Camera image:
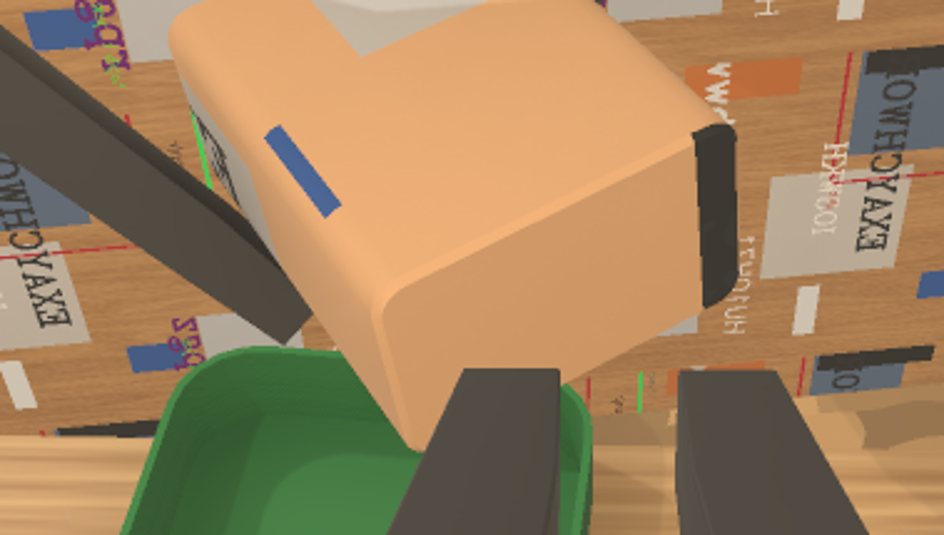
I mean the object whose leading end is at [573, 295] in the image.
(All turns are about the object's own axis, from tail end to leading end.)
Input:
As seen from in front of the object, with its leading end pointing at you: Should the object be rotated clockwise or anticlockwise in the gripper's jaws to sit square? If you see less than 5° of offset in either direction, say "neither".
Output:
Anticlockwise
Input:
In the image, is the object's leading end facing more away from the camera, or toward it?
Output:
Toward
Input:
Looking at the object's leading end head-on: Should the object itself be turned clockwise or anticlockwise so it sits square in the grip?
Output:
Anticlockwise
